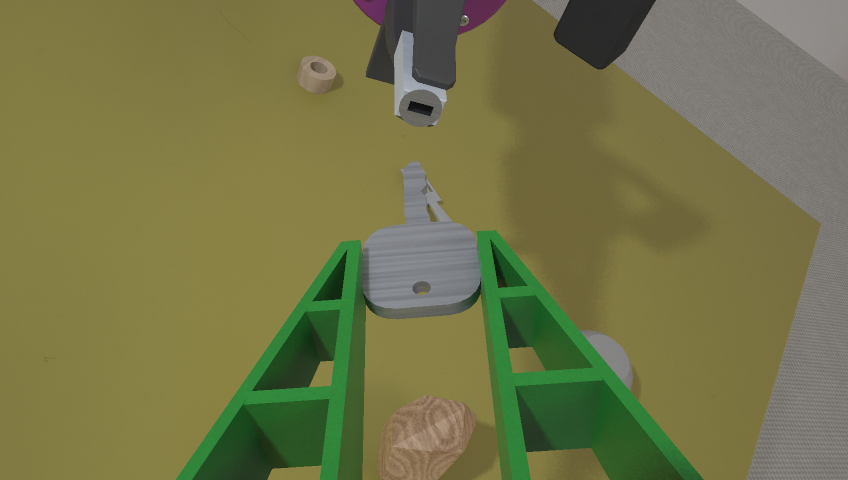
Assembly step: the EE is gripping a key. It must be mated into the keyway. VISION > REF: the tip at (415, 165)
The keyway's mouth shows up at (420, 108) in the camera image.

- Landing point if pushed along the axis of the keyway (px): (413, 121)
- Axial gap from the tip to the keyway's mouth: 21.0 mm

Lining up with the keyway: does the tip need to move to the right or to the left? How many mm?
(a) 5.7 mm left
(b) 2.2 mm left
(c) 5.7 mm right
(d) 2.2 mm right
d

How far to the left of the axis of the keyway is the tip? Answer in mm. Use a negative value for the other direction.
+2.2

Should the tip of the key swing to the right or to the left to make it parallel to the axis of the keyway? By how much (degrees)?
0 degrees

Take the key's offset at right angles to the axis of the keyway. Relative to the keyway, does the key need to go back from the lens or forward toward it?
Forward toward the lens, 4.2 mm.

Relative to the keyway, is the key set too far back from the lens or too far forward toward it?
Too far back from the lens, 4.2 mm.

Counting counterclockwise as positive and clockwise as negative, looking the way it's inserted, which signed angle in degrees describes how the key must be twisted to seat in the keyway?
-23°

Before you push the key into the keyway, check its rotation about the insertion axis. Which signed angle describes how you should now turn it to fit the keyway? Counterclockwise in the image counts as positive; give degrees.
-23°

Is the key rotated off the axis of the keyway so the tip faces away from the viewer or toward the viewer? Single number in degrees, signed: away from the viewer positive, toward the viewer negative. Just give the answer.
-1
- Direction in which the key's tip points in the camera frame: [-0.04, -0.69, 0.72]
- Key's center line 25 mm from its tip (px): (418, 229)
